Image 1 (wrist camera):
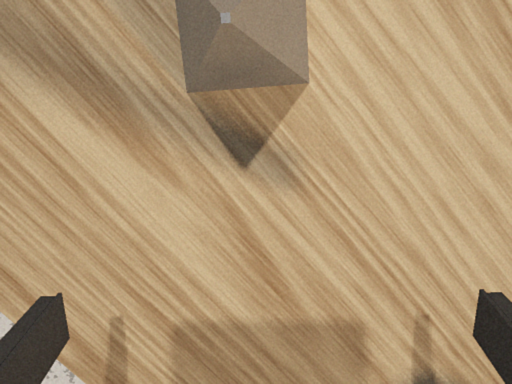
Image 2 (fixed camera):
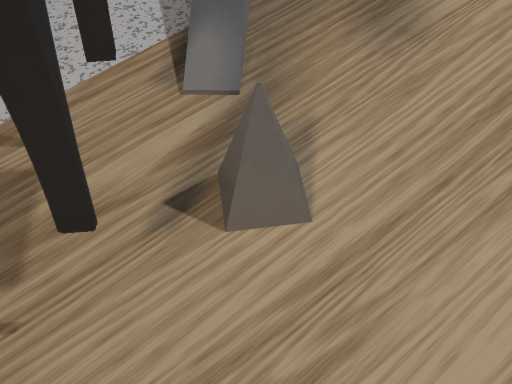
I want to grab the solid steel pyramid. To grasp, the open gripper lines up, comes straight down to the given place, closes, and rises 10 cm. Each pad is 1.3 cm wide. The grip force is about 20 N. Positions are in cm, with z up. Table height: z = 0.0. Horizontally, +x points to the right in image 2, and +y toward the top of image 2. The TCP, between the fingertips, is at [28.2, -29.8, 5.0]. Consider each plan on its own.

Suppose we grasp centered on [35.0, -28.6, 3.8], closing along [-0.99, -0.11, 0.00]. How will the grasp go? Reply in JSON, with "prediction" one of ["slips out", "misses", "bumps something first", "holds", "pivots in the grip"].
{"prediction": "holds"}

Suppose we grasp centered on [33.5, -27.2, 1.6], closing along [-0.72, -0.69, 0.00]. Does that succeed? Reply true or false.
false

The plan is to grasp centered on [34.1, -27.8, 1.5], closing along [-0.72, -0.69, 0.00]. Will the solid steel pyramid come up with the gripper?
No.

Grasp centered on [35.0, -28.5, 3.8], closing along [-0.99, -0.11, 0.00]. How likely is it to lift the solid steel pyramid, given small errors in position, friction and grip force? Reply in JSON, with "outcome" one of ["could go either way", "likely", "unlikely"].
{"outcome": "likely"}

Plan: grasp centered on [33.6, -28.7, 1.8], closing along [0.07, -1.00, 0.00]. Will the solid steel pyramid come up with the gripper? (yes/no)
yes

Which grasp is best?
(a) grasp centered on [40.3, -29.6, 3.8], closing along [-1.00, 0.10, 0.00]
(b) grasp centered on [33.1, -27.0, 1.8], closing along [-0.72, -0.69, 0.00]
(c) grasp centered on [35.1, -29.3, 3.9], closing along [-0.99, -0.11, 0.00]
(c)
